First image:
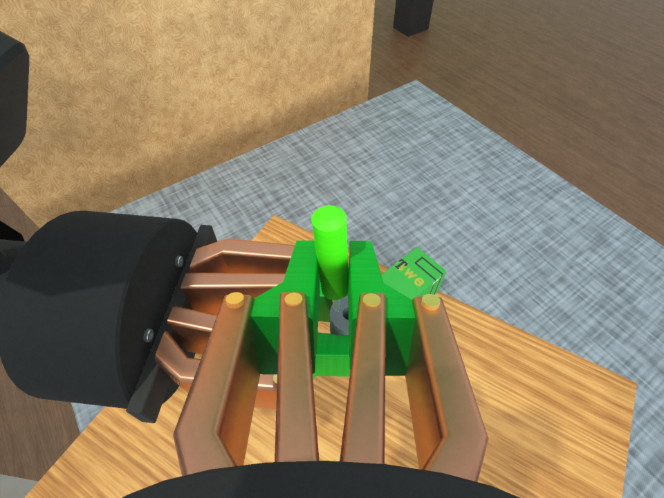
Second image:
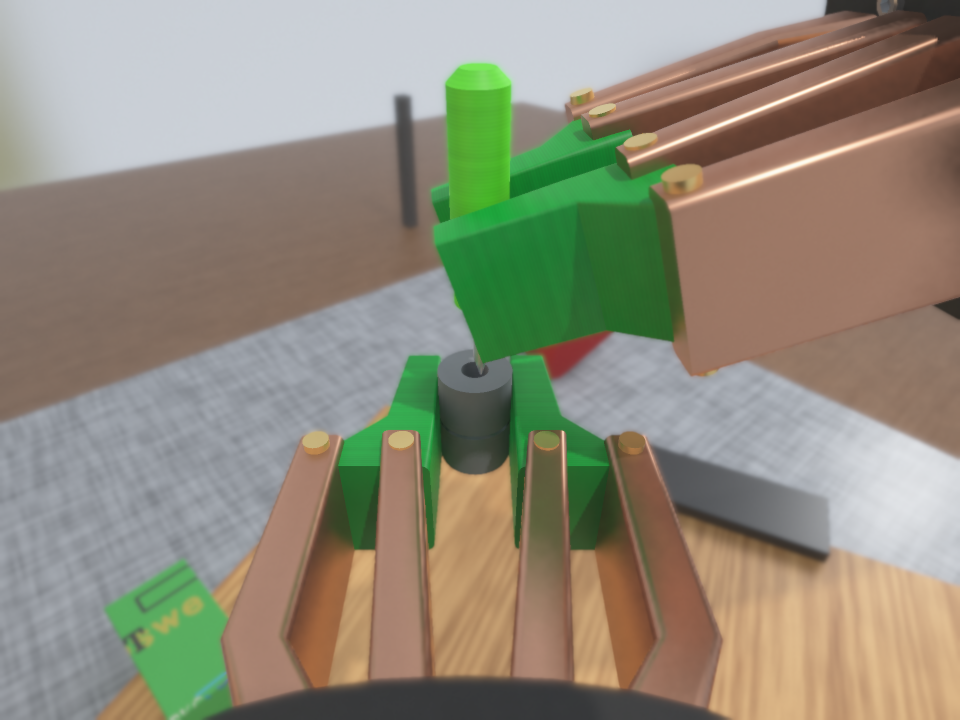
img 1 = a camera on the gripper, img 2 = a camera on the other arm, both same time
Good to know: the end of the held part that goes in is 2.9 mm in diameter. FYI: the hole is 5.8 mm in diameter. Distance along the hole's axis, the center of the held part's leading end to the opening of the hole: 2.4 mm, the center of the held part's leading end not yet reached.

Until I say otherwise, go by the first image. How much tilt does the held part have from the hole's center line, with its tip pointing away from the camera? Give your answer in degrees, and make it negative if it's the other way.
-1
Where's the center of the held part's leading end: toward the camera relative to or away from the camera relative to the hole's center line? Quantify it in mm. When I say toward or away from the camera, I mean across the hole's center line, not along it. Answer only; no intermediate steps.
1.0 mm toward
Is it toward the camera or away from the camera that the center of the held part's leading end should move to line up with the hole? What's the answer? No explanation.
away
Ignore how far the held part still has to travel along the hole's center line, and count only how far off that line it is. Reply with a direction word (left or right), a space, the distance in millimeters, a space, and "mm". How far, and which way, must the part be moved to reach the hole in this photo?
right 4.8 mm
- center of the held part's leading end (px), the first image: [337, 312]
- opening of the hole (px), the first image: [349, 313]
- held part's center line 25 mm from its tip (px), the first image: [334, 275]
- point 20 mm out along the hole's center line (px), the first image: [351, 286]
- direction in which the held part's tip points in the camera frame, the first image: [0.05, 0.61, 0.79]
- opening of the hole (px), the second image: [474, 369]
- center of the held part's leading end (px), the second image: [480, 373]
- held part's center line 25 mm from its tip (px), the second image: [479, 261]
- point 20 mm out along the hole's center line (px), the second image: [474, 283]
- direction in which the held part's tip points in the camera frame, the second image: [0.01, 0.79, 0.61]
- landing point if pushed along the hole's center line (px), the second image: [480, 383]
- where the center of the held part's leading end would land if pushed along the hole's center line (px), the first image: [337, 315]
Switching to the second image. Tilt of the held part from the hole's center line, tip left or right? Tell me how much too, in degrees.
0 degrees
